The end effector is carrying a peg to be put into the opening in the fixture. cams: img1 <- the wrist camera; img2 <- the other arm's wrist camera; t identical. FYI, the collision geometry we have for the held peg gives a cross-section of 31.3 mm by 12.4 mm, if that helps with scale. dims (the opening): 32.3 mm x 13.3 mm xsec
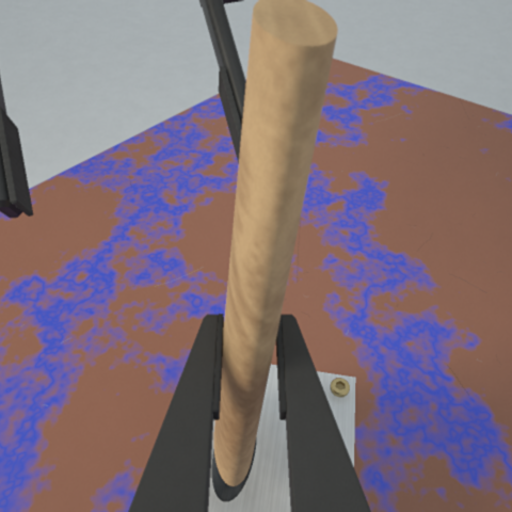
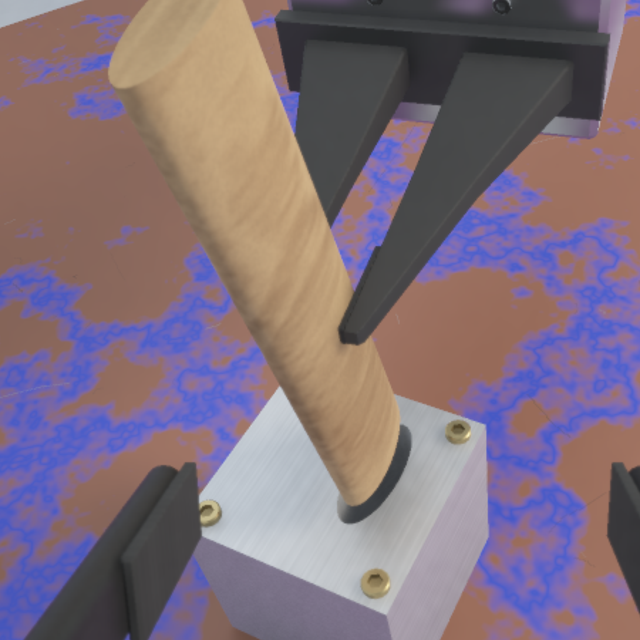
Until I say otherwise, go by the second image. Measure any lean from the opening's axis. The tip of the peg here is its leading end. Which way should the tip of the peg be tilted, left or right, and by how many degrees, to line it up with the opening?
Left, 8 degrees

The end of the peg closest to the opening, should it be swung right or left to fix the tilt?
It should be swung left.

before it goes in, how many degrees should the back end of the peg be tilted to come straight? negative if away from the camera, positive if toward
-3°

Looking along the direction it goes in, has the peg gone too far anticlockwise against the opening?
Yes
